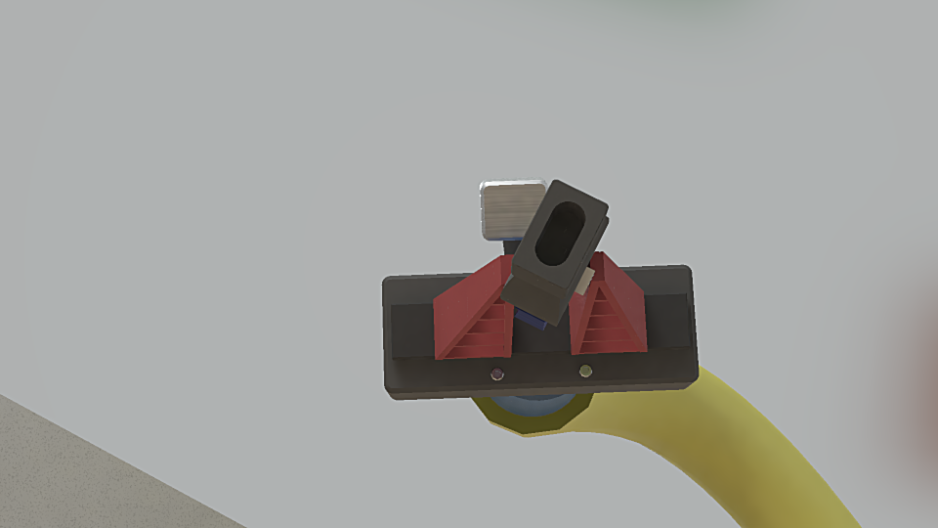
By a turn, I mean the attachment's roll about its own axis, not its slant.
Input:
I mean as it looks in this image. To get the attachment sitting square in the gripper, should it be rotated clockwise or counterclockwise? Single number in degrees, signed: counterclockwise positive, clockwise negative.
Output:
29
